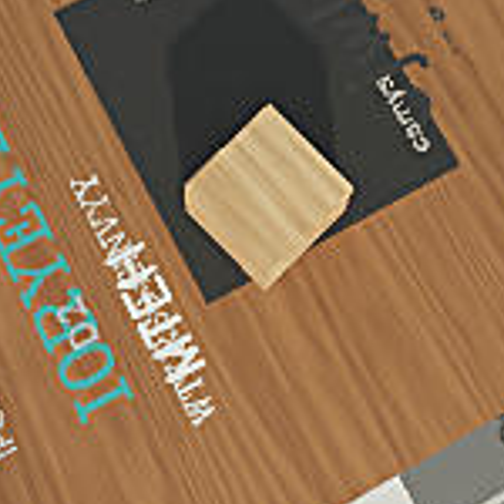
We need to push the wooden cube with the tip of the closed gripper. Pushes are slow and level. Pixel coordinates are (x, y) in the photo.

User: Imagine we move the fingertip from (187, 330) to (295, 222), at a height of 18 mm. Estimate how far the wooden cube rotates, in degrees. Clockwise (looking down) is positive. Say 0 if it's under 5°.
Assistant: -24
